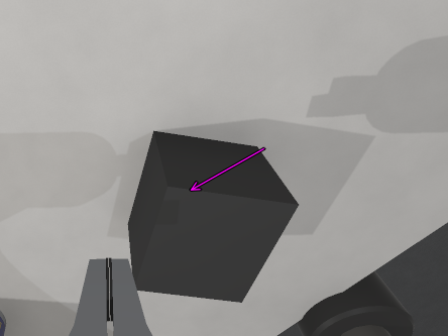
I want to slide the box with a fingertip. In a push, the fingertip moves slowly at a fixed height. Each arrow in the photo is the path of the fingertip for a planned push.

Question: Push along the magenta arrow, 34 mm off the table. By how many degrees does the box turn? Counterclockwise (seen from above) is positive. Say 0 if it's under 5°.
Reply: 14

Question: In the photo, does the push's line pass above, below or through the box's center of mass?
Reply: Above it

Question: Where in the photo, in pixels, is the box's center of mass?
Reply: (197, 216)

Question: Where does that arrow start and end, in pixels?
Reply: From (264, 148) to (191, 189)
